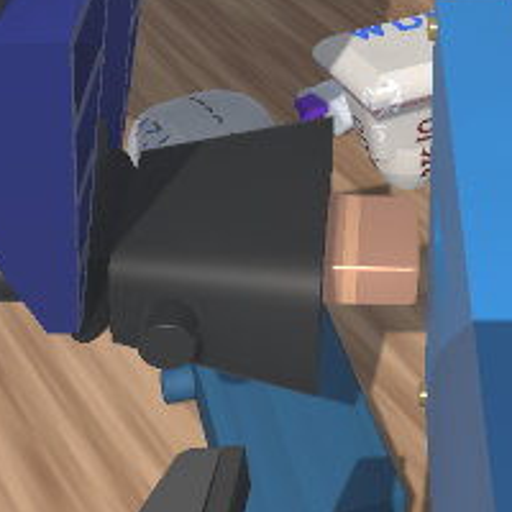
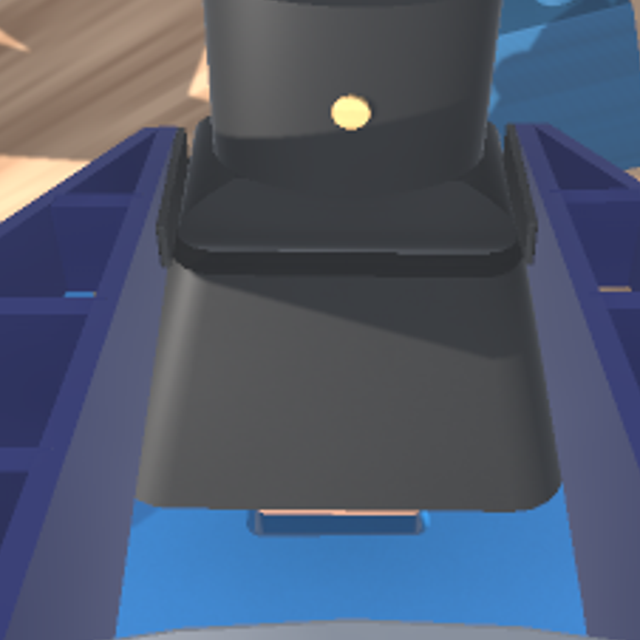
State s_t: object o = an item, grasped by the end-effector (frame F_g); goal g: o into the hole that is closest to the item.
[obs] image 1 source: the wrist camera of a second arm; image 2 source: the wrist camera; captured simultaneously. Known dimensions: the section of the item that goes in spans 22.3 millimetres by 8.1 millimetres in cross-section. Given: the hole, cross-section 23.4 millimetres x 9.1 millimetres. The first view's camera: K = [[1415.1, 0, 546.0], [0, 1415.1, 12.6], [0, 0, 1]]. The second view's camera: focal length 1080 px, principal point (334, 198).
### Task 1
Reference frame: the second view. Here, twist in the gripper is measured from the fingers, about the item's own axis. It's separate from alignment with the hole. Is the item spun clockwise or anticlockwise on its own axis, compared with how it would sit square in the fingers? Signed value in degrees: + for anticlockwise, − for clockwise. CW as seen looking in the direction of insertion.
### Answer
0.0

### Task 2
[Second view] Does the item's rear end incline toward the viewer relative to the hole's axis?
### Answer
yes

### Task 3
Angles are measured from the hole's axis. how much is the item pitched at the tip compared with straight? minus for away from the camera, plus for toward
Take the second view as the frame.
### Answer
-2.3°

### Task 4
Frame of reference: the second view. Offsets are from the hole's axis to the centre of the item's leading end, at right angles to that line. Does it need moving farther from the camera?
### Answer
Yes.

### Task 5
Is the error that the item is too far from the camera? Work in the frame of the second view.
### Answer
No

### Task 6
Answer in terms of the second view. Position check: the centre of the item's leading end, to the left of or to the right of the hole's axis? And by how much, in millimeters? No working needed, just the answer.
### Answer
0.2 mm right

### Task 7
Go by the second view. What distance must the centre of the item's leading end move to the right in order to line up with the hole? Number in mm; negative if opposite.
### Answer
-0.2

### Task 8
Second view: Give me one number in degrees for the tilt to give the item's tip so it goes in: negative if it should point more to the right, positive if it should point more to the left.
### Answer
-1.6°

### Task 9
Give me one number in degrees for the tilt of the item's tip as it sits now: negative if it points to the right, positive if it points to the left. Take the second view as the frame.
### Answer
+1.6°
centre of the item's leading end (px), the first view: (416, 249)
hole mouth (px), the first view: (439, 255)
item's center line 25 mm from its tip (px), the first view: (275, 245)
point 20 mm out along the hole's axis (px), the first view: (327, 258)
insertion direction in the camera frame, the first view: [0.99, 0.00, 0.13]
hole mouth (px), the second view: (337, 502)
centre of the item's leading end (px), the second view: (338, 490)
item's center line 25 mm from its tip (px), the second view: (342, 371)
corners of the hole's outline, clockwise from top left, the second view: (257, 476), (418, 475), (422, 529), (253, 530)
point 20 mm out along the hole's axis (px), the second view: (335, 407)
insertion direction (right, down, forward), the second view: [0.01, 0.79, 0.61]
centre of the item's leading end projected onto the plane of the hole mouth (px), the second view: (339, 509)
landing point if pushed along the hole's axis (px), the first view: (439, 249)

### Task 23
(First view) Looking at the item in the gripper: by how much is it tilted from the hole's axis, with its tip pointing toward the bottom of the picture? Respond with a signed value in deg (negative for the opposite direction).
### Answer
2.8
